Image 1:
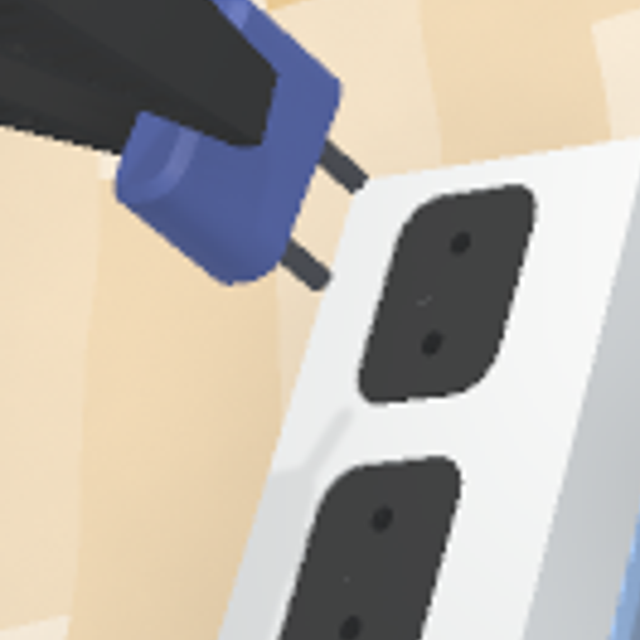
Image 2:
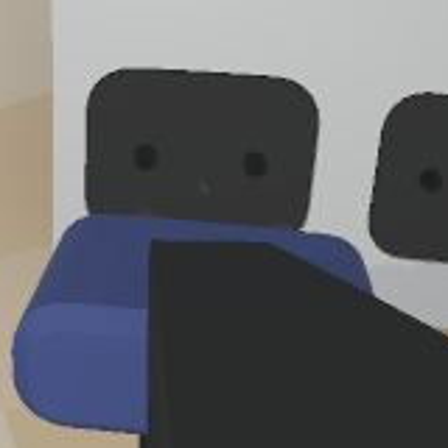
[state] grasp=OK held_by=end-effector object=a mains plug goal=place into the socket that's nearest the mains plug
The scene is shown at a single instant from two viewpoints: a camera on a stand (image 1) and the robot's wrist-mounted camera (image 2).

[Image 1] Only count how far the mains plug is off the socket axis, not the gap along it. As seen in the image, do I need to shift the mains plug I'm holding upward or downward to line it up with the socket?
upward
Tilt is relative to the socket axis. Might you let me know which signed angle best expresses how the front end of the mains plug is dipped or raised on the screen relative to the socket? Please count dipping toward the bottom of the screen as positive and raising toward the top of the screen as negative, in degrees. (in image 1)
+4°
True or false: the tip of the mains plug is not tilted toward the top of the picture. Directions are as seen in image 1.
True
